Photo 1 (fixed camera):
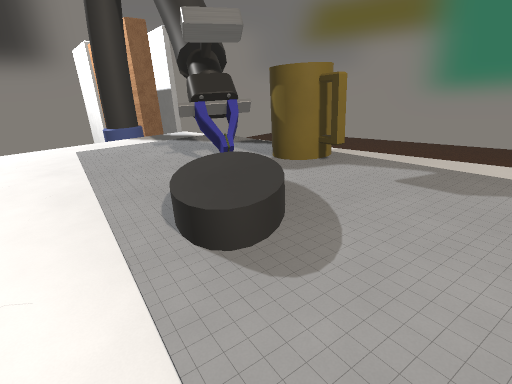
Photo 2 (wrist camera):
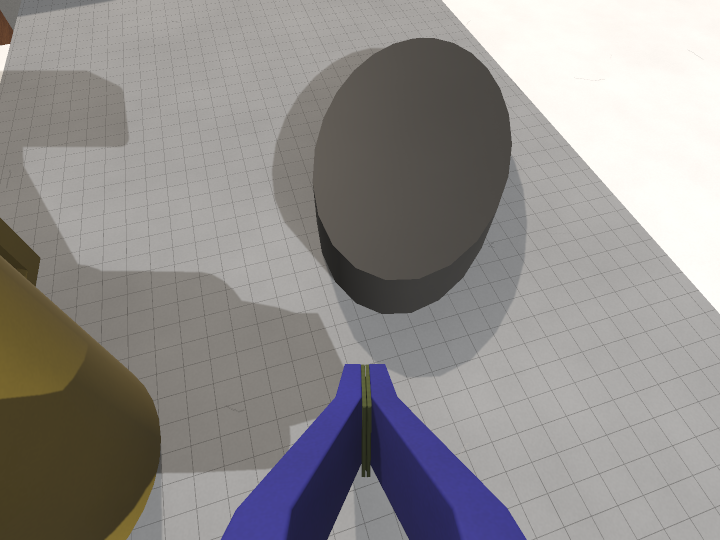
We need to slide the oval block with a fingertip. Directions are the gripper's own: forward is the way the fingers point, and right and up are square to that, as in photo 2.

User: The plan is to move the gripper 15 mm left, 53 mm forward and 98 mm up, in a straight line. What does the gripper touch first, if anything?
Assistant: Nothing

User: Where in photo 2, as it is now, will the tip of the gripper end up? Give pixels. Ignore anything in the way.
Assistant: (321, 61)

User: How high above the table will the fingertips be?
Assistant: 59 mm
